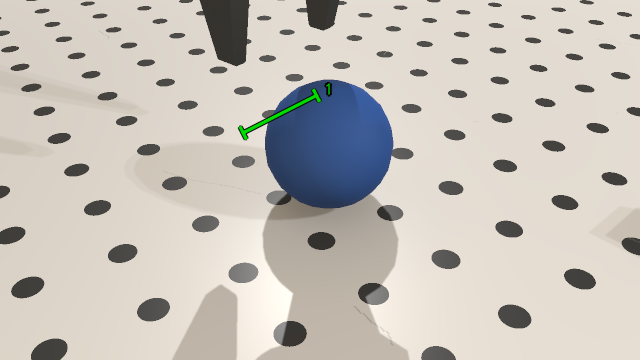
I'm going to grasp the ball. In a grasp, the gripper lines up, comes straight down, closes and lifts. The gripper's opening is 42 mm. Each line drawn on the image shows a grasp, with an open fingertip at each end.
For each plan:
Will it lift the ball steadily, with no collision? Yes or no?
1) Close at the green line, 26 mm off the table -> No
